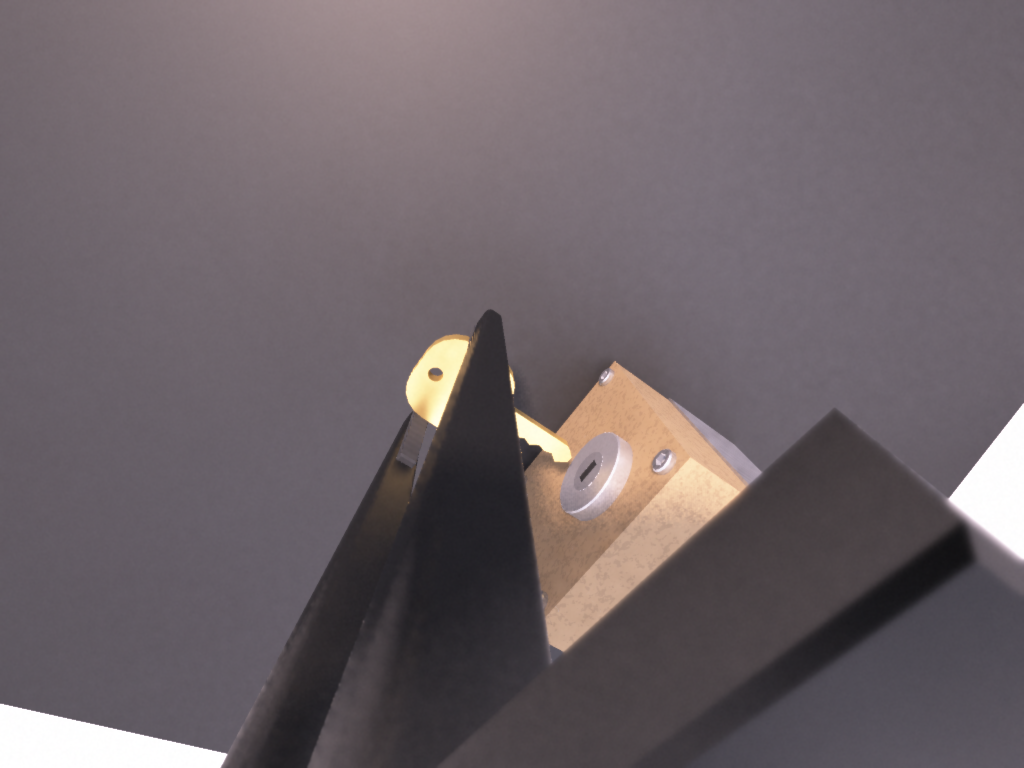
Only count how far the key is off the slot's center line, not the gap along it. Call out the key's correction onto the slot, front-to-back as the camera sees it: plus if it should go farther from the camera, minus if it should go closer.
-1.5 mm
